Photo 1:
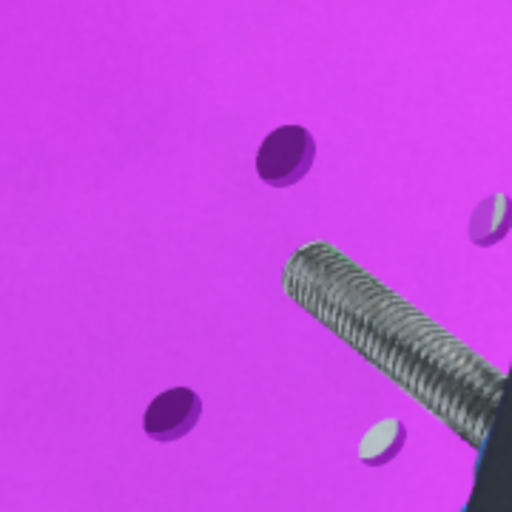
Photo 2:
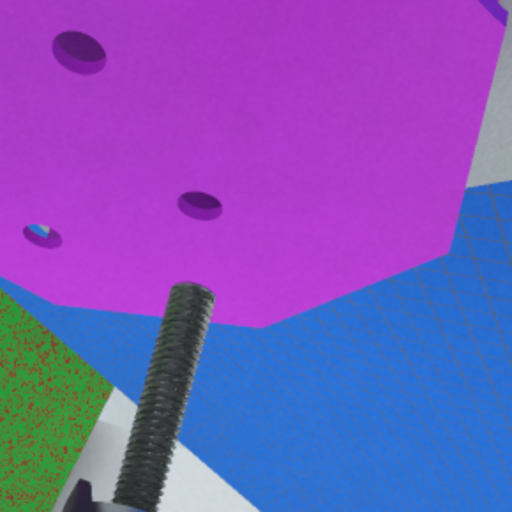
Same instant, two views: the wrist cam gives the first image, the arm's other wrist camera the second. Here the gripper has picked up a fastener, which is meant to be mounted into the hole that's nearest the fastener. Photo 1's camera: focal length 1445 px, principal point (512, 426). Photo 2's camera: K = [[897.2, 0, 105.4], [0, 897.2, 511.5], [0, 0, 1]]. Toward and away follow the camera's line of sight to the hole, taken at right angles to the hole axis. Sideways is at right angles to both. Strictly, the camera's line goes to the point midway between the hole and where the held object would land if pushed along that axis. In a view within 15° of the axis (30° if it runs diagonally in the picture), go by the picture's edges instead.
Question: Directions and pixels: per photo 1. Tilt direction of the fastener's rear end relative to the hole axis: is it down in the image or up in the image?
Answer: Up

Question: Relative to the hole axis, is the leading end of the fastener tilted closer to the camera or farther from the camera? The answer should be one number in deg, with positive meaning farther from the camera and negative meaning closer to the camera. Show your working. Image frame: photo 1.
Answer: Leading end at (309, 269)
30 mm back along its center line: (472, 397)
If it were straight, that would be at (460, 400)
The difference has a component of 7.7 px farther from the camera
At about 6.39 px/mm, that's 7.7 / 6.39 = 1.2 mm
Its rear end leans asin(1.2 / 30) = 2° that way, so its leading end points closer to the camera
Answer: -2

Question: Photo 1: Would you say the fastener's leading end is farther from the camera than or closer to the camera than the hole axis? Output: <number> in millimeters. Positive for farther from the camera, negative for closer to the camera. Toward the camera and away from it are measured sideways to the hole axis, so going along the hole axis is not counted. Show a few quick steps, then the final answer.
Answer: Photo 1: leading end at (309, 269), hole at (286, 156)
Photo 2: leading end at (193, 293), hole at (199, 206)
Let g be the gap along the axis, d the offset away from photo 1's camera, and s the offset downward in photo 1
s ≈ 8.7 mm
In photo 1 it looks 9.7 mm out along the axis: 0.62 g + 0.78 d - 0.03 s = 9.7
In photo 2 it looks 2.5 mm across the axis (right is positive): -0.95 d - 0.31 s = 2.5
Solving: g = 22.9 mm, d = -5.5 mm
Answer: -5.5
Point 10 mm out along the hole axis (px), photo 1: (326, 188)
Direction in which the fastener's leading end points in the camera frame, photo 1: [-0.64, -0.50, 0.59]
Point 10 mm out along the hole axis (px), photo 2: (188, 253)
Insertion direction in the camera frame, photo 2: [0.24, -0.94, 0.25]
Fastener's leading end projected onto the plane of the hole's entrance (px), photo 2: (222, 176)
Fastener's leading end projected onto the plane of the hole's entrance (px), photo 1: (214, 187)

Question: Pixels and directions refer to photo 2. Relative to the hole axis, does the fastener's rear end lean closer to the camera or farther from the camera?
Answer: Farther
